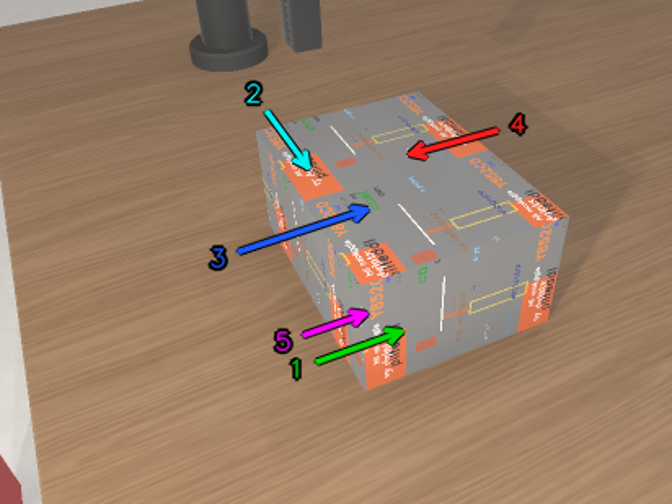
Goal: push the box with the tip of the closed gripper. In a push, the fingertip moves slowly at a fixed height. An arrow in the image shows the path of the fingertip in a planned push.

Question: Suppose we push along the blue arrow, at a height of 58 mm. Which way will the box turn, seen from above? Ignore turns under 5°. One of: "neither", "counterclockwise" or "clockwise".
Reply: neither

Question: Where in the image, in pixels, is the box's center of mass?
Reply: (395, 221)

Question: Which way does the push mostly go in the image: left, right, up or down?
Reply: right

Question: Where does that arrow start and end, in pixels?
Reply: From (239, 251) to (366, 209)
